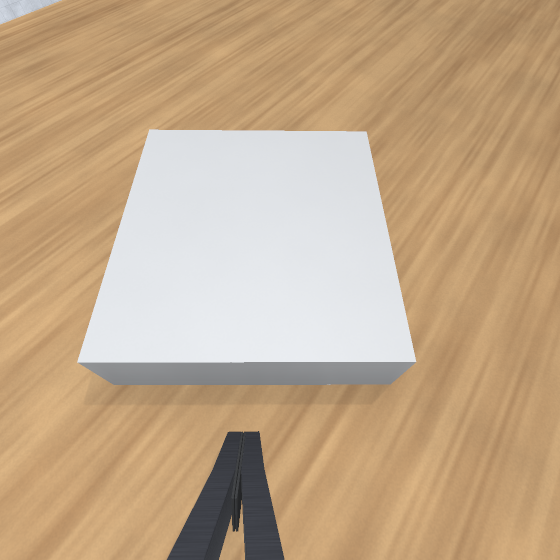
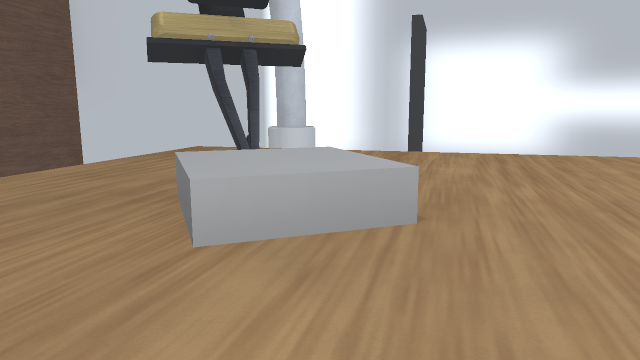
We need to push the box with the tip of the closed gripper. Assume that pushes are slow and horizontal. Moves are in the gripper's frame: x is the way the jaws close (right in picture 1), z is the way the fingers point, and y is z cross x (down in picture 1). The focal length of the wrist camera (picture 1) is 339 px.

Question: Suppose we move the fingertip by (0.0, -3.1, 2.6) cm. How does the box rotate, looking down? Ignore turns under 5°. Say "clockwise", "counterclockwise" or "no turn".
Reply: no turn
